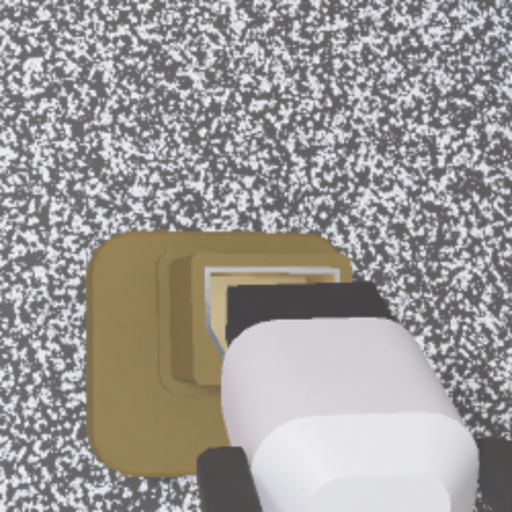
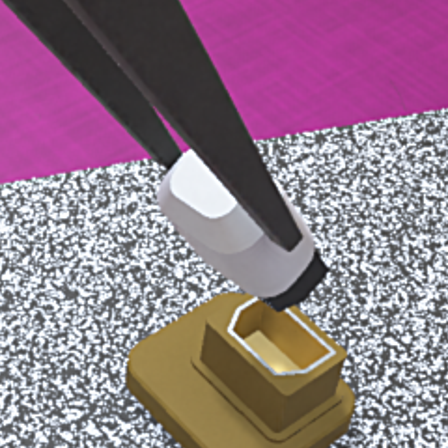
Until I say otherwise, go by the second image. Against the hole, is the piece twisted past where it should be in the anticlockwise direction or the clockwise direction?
anticlockwise

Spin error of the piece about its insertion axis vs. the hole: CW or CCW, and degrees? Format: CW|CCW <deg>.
CCW 3

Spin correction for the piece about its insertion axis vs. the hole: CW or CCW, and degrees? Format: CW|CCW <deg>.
CW 3

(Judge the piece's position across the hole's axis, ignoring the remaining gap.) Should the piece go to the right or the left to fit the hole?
It should go to the right.

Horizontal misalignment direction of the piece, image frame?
left

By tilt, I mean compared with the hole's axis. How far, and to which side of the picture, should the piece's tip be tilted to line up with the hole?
22° to the left

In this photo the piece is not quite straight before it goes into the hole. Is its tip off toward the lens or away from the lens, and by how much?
Away from the lens, 22°

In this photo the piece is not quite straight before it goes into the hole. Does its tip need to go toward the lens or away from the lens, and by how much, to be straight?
Toward the lens, 22°

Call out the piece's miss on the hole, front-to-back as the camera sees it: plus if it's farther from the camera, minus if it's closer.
+1 mm

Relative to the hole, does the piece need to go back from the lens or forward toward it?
Forward toward the lens, 1 mm.
